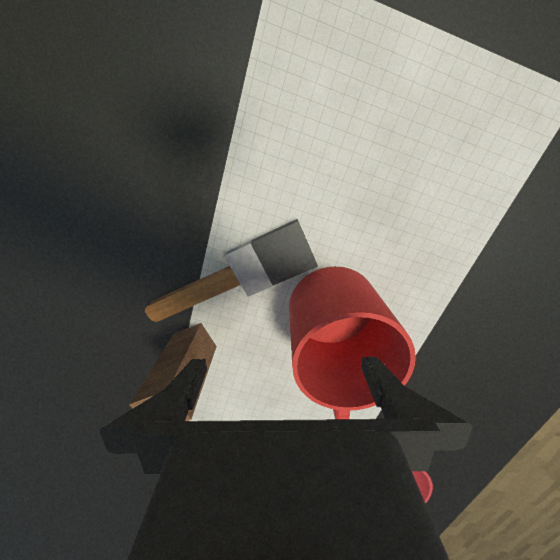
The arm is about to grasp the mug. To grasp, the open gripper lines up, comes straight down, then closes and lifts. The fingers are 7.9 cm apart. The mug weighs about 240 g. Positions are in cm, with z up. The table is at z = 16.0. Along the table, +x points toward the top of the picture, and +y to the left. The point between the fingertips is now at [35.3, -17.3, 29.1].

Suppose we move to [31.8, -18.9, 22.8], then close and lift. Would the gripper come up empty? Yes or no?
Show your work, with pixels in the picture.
Open fingertips: [251, 345] and [354, 343]
Their height above the table: 6.8 cm
Way in: clear.
The fingers overlap it by 1.9 cm from their tips.
Width at the pads: 0.3 cm
Once gripped, the pads press on it head-on.
Weight: about 240 g
Center of mass: [338, 332], 4.2 cm horizontally from the middle of where it's gripped
The pads can hold that.
Answer: No

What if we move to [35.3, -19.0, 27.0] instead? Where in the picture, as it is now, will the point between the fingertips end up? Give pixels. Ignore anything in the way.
[312, 339]

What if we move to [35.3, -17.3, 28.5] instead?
[283, 355]

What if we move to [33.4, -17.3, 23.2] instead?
[282, 330]

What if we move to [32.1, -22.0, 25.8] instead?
[353, 368]

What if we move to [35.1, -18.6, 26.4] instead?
[304, 336]

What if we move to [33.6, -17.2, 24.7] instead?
[281, 340]

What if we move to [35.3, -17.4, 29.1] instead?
[286, 362]
